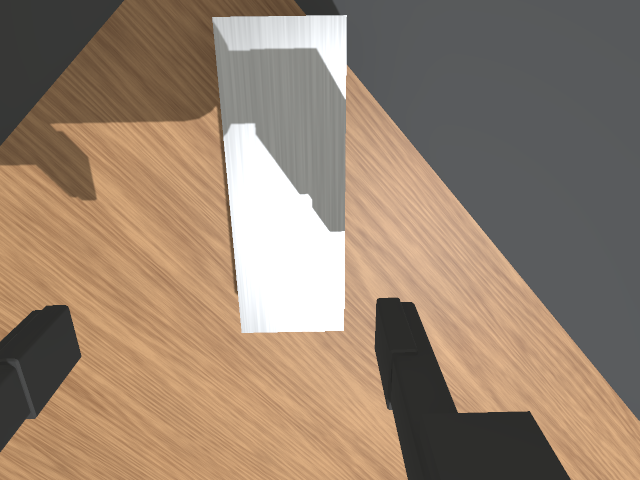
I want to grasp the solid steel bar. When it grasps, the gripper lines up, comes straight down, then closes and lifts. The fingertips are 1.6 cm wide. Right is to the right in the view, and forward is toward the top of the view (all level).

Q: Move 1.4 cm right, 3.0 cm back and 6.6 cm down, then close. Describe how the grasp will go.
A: It swings in the fingers, since they grip too far from its center of mass.

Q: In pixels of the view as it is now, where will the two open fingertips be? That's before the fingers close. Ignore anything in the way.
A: (187, 304) and (383, 299)
